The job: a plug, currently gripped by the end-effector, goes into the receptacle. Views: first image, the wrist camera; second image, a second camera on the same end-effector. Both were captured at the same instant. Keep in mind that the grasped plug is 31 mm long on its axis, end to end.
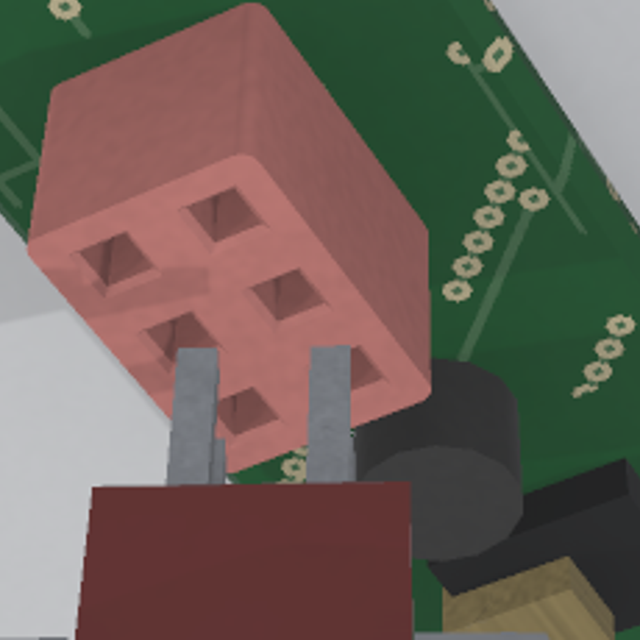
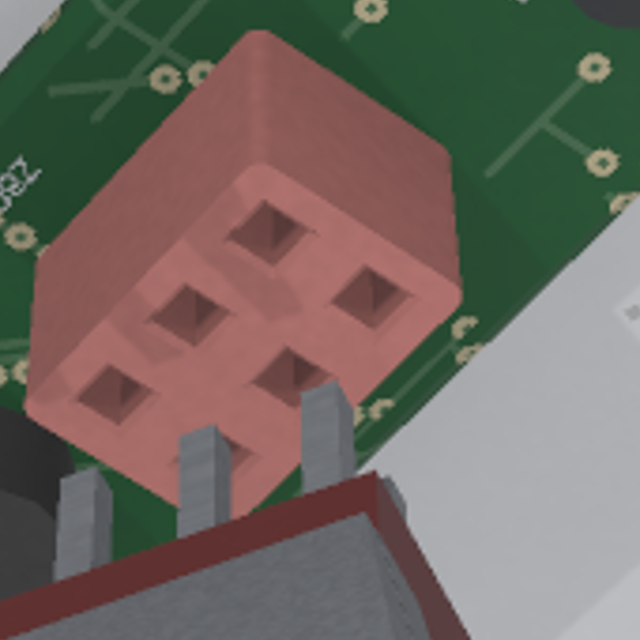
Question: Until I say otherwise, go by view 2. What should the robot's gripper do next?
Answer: Twist the plug 27.5° counterclockwise, as seen from its rear end. Move the plug 2.0 mm towards the camera. Then guide it straight in.
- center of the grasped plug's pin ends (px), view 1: [270, 451]
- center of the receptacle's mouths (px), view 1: [233, 322]
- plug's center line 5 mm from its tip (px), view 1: [266, 549]
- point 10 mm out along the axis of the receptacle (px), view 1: [221, 508]
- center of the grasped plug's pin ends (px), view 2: [233, 490]
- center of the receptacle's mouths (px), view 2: [240, 352]
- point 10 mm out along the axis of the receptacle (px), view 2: [241, 516]
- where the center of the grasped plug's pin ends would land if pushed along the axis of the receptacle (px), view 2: [233, 392]
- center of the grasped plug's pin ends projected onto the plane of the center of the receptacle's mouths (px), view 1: [275, 340]
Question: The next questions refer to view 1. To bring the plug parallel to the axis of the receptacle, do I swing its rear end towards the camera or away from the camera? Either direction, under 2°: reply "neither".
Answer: neither
